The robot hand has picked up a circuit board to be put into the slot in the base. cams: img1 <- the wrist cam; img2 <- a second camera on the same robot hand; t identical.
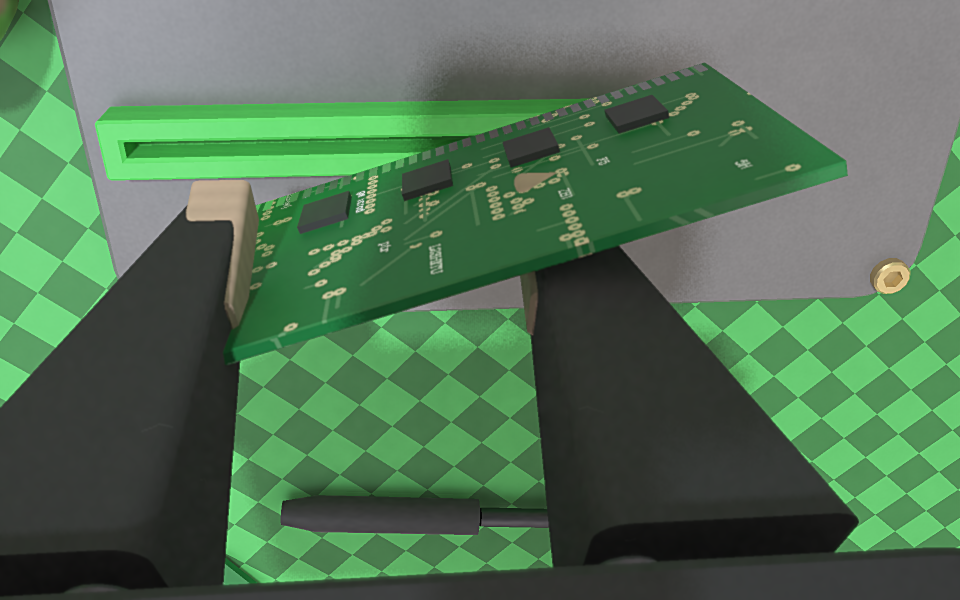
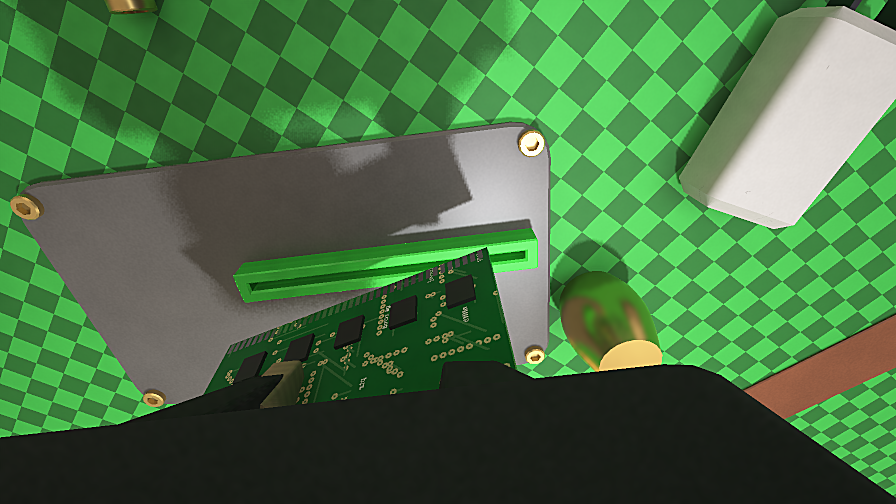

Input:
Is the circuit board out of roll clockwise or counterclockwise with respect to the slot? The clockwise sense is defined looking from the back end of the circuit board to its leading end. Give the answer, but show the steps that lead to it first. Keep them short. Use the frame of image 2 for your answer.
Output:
Across its leading end, its midline runs from (237, 344) to (481, 251)
Matched to the slot, that would run from (216, 316) to (490, 284)
So it's rolled about 17° counterclockwise
So: counterclockwise

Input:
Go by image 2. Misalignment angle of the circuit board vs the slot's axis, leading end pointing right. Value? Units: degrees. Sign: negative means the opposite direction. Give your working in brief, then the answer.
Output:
Leading end at (351, 300)
20 mm back along its center line: (338, 358)
If it were straight, that would be at (336, 354)
The difference has a component of 2.1 px right
At about 4.57 px/mm, that's 2.1 / 4.57 = 0.5 mm
Its back end leans asin(0.5 / 20) = 1° that way, so its leading end points left
So: -1

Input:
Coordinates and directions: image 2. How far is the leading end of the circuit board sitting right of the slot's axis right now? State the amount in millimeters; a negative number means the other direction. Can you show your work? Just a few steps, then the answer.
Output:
Leading end at (351, 300), slot at (386, 272)
Gap along the axis ≈ 8.4 mm
Pushed straight in, it lands at (356, 283)
Its miss has a component of 26.7 px left
Scale that way ≈ 3.59 px/mm
Offset = 26.7 / 3.59 = 7.4 mm
So: -7.4

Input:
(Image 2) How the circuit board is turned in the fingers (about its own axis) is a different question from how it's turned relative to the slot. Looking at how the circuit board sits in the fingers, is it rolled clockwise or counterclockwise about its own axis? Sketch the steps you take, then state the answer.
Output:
Across its leading end, its midline runs from (237, 344) to (481, 251)
Square in the fingers, that would run from (216, 316) to (490, 284)
So it's rolled about 17° counterclockwise
So: counterclockwise

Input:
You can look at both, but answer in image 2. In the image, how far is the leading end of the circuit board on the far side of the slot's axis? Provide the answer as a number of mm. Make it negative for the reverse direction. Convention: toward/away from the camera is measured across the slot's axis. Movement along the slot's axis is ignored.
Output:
5.8

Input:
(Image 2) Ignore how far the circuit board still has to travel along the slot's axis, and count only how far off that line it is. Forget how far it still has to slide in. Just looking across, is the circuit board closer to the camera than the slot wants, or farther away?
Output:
farther away

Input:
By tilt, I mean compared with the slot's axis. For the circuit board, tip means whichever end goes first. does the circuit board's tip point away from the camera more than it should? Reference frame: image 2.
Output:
no
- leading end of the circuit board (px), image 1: (445, 150)
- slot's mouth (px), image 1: (384, 146)
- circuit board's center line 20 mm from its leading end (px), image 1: (451, 199)
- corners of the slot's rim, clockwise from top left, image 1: (127, 143), (631, 134), (629, 149), (130, 159)
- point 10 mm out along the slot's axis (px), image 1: (382, 172)
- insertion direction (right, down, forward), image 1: [-0.07, -0.52, 0.85]
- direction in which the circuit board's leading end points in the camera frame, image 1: [-0.07, -0.46, 0.89]
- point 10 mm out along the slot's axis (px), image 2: (383, 292)
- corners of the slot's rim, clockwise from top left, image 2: (251, 284), (522, 251), (523, 259), (254, 292)
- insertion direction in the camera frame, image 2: [-0.04, -0.48, 0.88]
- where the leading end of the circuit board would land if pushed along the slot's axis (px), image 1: (443, 130)
